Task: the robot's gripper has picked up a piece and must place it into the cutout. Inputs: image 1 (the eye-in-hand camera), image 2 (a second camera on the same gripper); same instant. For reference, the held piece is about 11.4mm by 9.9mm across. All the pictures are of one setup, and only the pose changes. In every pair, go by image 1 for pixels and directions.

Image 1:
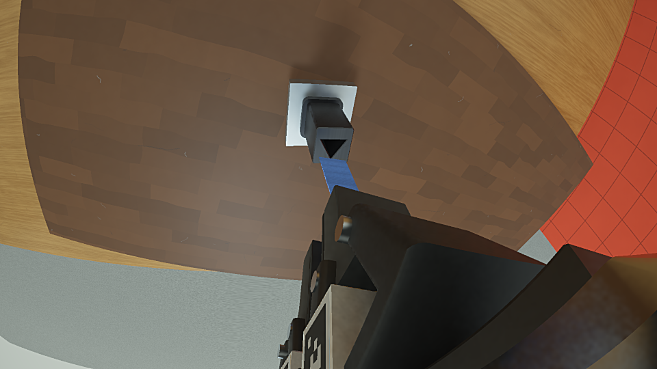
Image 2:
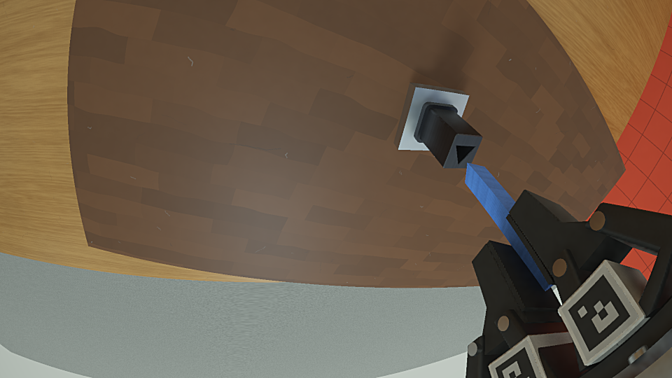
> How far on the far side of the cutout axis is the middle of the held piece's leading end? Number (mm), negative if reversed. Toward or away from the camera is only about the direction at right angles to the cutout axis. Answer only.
-2

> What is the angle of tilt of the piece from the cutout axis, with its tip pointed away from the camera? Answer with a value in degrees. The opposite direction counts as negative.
0

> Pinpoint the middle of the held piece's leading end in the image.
(329, 164)

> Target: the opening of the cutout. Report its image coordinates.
(333, 146)

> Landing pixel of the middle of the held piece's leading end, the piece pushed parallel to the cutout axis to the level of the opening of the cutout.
(323, 146)

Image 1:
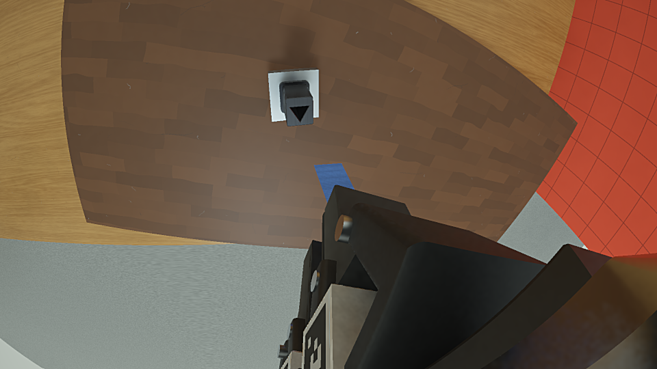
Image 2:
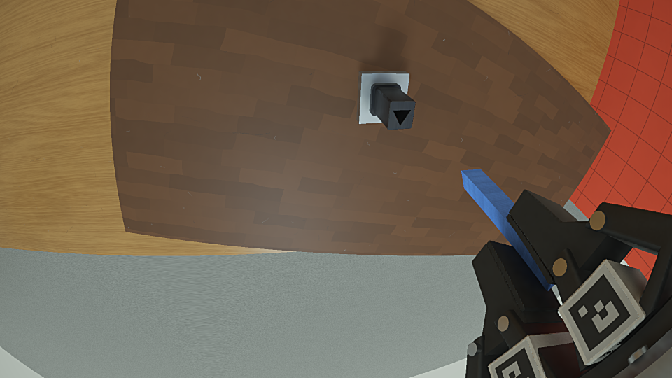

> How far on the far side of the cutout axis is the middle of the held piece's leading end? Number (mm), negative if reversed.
-2

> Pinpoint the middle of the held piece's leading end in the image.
(326, 170)

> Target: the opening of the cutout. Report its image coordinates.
(299, 111)

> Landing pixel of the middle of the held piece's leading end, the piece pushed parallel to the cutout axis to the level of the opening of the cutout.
(303, 108)
